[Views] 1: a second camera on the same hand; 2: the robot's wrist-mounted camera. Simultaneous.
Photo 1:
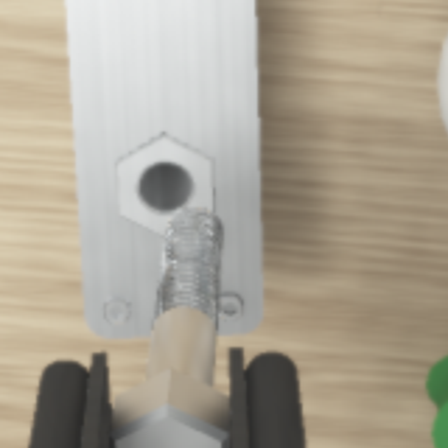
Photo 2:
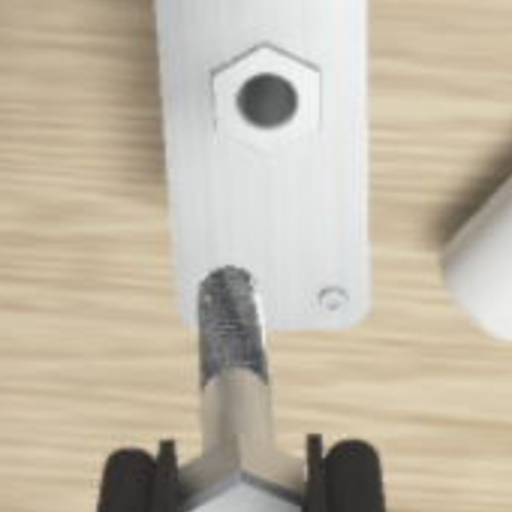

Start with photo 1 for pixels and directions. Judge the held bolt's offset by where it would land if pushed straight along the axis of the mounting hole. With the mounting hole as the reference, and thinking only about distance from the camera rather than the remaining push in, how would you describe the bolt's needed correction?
Further from the camera
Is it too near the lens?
Yes
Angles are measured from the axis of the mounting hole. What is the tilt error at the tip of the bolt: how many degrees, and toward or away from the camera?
5° toward the camera
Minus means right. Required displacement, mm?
5 mm
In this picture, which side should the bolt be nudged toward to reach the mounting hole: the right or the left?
It should be nudged toward the left.
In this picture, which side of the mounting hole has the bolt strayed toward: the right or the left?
It has strayed toward the right.
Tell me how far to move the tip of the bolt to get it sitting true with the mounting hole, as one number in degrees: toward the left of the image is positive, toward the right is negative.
3°
